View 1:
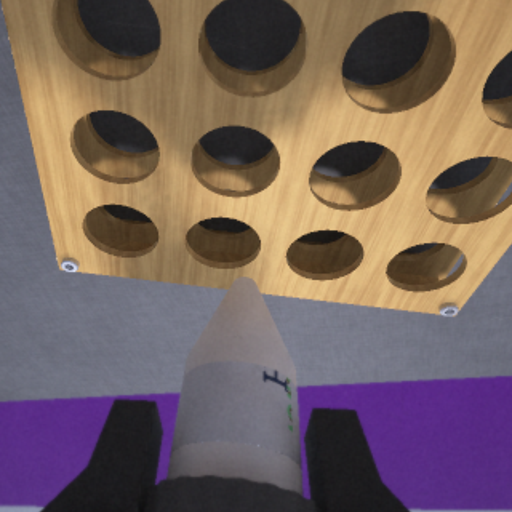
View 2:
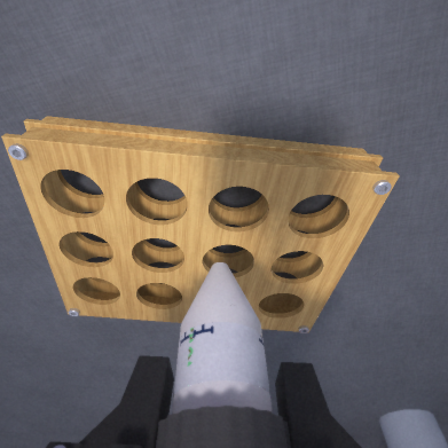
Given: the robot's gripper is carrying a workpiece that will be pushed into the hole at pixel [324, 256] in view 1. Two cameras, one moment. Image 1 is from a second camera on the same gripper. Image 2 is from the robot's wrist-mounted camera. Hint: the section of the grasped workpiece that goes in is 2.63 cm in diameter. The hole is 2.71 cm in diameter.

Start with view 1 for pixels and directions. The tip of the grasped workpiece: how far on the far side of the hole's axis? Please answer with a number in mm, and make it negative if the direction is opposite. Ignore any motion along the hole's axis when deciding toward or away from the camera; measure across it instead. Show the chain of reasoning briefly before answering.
View 1: tip at [244, 284], hole at [324, 256]
View 2: tip at [219, 267], hole at [156, 202]
Let g be the gap along the axis, d the offset away from view 1's camera, and s the offset to the right in view 1
s ≈ -25.8 mm
In view 1 it looks 4.9 mm out along the axis: 0.78 g + 0.63 d + 0.07 s = 4.9
In view 2 it looks 17.8 mm out along the axis: 0.68 g - 0.65 d + 0.35 s = 17.8
Solving: g = 22.7 mm, d = -17.5 mm
Answer: -17.5
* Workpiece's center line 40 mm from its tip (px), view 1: [235, 451]
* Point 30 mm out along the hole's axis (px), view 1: [340, 339]
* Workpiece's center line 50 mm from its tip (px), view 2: [222, 436]
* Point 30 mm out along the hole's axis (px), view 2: [139, 258]
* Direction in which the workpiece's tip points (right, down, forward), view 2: [-0.01, -0.56, 0.83]
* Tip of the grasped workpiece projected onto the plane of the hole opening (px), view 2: [220, 226]
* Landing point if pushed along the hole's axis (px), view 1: [246, 225]
